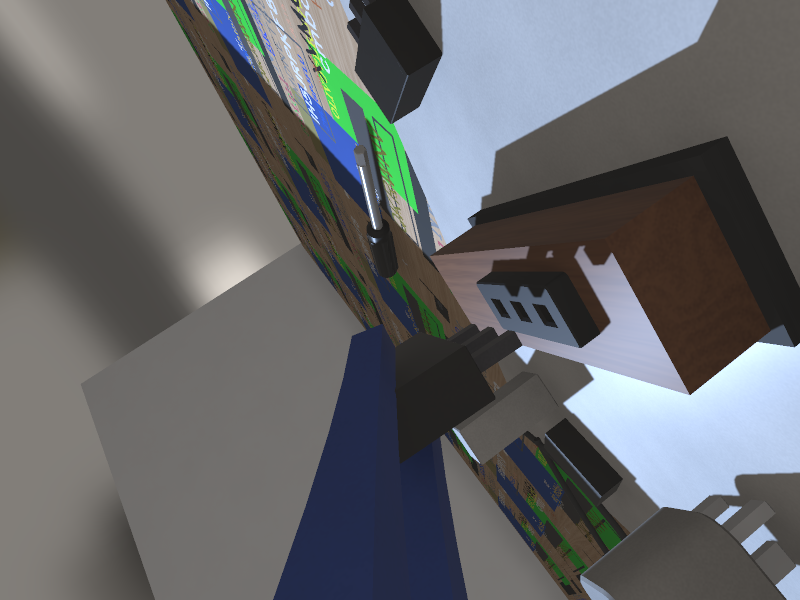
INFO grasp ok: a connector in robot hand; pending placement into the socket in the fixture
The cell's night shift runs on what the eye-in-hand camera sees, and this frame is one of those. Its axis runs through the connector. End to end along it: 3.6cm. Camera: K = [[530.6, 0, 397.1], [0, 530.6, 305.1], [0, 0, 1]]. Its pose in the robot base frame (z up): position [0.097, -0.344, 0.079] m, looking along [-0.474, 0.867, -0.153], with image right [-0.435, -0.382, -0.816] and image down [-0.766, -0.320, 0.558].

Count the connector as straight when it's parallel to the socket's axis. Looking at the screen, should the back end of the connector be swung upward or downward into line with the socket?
downward

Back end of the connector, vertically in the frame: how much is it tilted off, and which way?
2°, up
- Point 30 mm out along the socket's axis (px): [422, 382]

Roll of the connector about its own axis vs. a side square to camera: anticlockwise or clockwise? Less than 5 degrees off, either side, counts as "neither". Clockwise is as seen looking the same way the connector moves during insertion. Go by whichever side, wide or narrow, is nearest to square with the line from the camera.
Clockwise
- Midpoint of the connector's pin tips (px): [494, 333]

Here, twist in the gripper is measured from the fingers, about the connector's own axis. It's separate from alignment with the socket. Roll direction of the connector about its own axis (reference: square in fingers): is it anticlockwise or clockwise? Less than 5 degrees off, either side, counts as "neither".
Anticlockwise

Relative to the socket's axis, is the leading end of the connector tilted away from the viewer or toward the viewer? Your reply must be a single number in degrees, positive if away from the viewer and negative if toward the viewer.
+1
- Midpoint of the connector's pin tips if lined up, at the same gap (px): [491, 332]
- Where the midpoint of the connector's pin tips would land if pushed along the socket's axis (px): [524, 311]
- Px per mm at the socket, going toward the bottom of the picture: 4.1

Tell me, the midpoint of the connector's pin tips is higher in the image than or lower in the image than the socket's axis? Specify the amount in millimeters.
0.5 mm lower

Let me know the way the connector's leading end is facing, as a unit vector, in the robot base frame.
[-0.04, -0.01, -1.00]
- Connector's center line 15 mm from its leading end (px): [442, 367]
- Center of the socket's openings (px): [520, 311]

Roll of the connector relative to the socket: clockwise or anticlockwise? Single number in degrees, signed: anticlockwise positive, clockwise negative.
+2

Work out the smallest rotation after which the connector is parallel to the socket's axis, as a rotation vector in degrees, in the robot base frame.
[1, -2, 0]
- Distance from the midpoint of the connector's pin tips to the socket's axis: 2.0 mm
